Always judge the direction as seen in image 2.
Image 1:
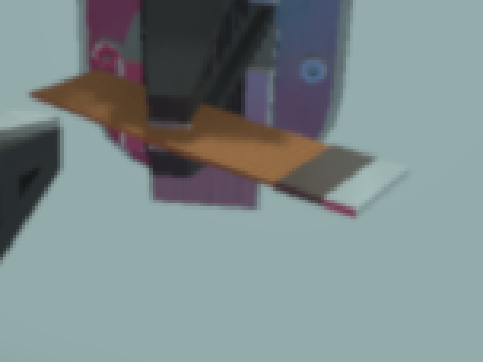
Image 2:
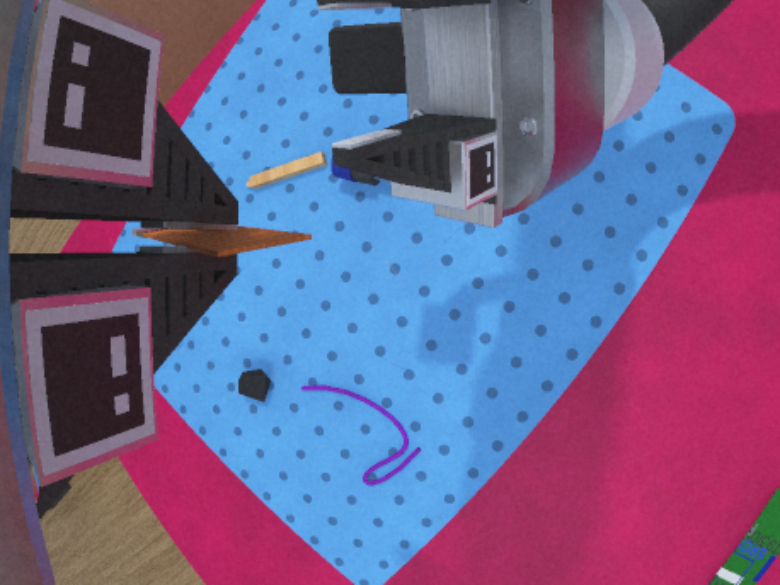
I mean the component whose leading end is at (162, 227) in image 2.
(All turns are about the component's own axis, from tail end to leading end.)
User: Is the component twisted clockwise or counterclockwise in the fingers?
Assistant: counterclockwise

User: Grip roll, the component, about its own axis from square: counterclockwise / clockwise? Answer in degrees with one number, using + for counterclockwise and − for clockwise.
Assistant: 10
